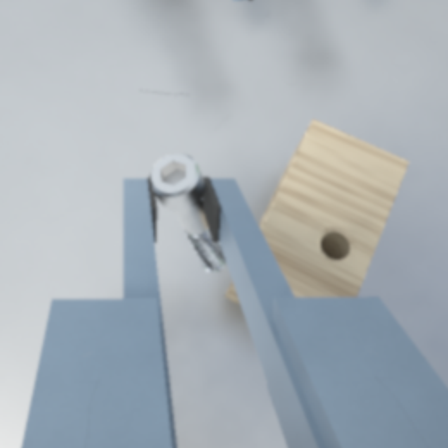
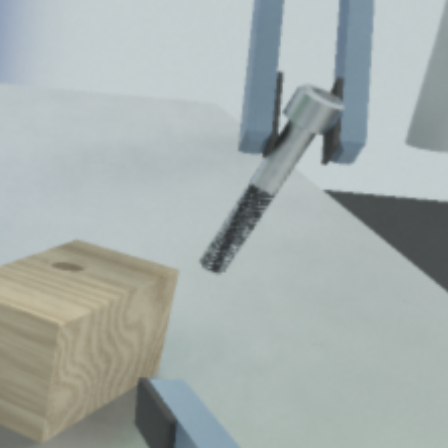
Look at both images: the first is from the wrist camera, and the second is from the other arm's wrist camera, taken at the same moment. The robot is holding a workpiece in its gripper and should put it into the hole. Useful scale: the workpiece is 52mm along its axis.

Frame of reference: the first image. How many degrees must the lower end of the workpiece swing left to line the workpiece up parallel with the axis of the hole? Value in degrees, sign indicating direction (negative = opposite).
+18

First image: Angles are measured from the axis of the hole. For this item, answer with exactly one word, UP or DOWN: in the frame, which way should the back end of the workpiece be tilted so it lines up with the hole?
DOWN

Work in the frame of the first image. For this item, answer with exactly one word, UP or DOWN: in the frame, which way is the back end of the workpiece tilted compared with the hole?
UP

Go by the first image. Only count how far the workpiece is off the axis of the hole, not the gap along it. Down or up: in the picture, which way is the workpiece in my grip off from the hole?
down

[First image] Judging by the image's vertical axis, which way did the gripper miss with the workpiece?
Down
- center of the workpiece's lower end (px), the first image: (214, 261)
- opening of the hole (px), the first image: (336, 244)
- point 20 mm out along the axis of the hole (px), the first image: (358, 223)
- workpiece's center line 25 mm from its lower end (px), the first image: (197, 224)
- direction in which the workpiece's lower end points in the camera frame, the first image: [0.30, 0.52, 0.80]
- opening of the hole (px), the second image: (67, 263)
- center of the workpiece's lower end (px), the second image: (211, 267)
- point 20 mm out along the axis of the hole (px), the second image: (78, 193)
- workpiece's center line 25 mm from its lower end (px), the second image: (261, 190)
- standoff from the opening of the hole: 2.6 mm
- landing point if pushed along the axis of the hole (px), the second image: (209, 276)
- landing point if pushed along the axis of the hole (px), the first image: (213, 263)

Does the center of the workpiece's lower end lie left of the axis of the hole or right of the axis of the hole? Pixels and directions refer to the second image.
right

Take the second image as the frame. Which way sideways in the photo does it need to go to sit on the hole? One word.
left
